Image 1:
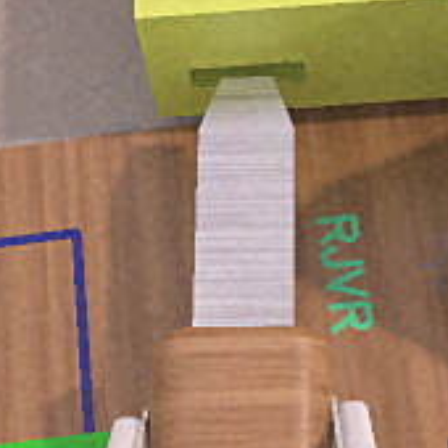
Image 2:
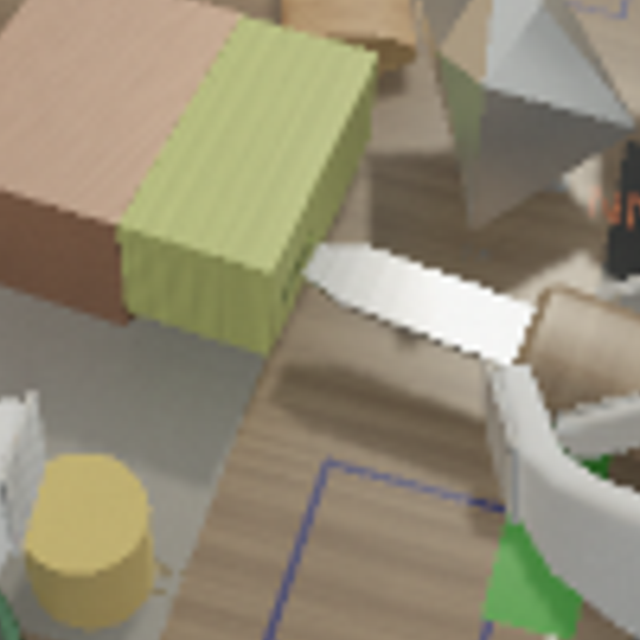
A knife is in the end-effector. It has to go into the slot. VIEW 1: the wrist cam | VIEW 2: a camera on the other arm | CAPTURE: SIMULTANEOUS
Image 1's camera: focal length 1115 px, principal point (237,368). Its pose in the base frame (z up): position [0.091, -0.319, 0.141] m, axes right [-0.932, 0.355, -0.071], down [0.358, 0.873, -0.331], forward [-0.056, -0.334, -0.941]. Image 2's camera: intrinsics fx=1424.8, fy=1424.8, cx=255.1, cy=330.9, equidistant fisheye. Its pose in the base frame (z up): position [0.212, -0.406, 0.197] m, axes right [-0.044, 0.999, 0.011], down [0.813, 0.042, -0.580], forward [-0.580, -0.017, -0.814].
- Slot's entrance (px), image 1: (248,76)
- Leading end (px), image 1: (247,78)
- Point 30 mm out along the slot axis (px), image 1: (257,280)
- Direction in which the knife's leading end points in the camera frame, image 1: [0.02, -0.95, 0.31]
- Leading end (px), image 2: (311,260)
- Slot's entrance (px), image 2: (298,266)
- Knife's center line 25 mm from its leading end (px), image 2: (455,314)
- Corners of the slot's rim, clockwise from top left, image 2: (315,222), (314,241), (281,310), (282,291)
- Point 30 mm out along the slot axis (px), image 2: (473,320)
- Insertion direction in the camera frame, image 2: [-0.93, -0.30, 0.20]
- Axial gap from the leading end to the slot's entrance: 0.002 m
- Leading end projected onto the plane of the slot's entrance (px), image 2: (299,256)
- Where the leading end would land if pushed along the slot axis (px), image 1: (246,65)
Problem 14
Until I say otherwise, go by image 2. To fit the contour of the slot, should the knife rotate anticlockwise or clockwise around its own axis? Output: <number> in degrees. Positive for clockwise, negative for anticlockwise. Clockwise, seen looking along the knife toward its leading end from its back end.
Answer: 0
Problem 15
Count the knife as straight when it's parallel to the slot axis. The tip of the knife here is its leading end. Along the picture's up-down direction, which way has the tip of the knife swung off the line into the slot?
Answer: Upward
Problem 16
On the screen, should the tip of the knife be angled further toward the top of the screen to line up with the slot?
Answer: No
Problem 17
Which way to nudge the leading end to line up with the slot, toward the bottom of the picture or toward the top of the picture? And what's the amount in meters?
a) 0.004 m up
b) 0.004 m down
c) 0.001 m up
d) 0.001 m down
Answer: d
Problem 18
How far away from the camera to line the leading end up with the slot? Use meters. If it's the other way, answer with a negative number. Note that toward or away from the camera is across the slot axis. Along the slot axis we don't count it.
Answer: 0.002
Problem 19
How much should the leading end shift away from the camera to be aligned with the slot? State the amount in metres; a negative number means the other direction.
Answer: 0.002
